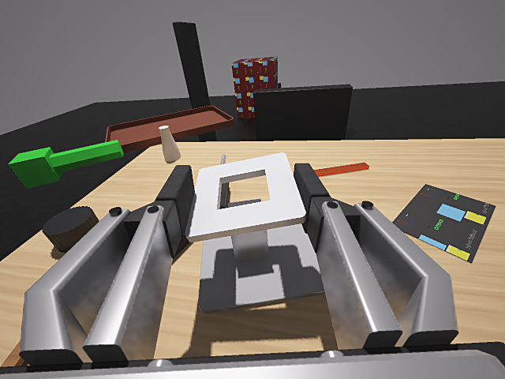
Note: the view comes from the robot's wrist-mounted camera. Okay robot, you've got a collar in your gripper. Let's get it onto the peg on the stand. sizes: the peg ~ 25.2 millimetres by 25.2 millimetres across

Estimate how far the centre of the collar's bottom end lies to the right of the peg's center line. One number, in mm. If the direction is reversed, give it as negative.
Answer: 0.5
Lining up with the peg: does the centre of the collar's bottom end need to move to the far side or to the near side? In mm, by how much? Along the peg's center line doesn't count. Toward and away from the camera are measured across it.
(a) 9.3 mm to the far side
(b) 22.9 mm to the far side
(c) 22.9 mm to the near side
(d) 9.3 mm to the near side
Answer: a
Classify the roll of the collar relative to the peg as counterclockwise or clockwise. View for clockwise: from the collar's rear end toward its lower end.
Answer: Clockwise
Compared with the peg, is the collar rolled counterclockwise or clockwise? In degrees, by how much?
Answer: Clockwise, 4°
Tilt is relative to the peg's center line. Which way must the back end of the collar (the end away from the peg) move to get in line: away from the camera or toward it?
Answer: Away from the camera
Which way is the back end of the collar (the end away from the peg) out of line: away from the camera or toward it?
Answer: Toward it
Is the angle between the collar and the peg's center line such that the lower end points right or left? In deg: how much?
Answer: Right, 7°
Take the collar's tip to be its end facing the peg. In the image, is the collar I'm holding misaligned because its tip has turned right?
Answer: Yes
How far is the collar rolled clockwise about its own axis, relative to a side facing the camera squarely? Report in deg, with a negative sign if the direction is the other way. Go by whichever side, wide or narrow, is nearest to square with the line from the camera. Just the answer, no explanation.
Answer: 8
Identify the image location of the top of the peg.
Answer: (245, 211)
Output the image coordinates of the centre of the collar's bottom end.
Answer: (244, 194)
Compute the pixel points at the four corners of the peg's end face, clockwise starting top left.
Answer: (227, 203), (260, 198), (266, 220), (228, 226)
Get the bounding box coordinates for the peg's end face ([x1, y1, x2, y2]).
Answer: [227, 198, 266, 226]
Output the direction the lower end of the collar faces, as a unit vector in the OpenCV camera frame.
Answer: [0.19, 0.76, 0.63]
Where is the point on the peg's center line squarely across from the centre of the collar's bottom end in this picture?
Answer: (242, 186)
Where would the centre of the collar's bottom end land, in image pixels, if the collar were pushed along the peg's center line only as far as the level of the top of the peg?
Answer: (247, 219)
